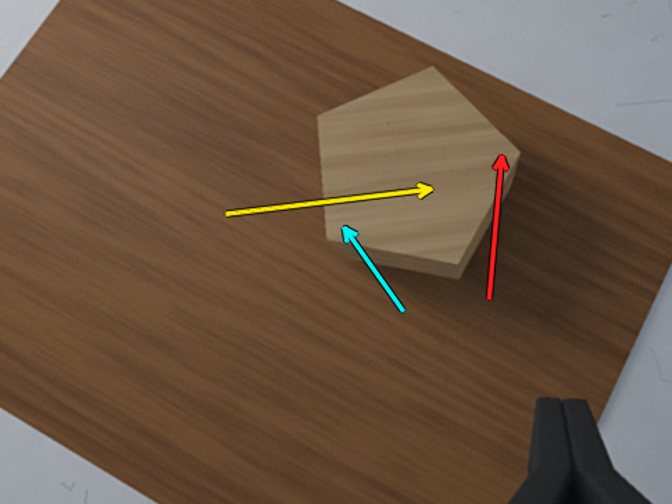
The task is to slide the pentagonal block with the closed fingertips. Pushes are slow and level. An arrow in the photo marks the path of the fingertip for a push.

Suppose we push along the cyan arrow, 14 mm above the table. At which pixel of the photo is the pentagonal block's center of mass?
(415, 182)

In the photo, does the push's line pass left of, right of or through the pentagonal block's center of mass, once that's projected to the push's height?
Left of it

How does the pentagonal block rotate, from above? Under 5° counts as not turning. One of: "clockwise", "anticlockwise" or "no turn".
clockwise
